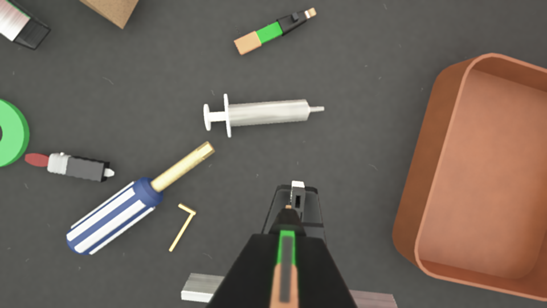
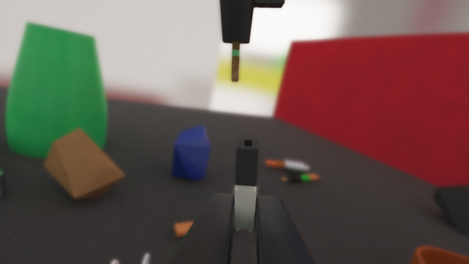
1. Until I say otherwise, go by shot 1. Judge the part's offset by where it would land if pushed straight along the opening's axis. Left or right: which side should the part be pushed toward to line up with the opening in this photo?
right
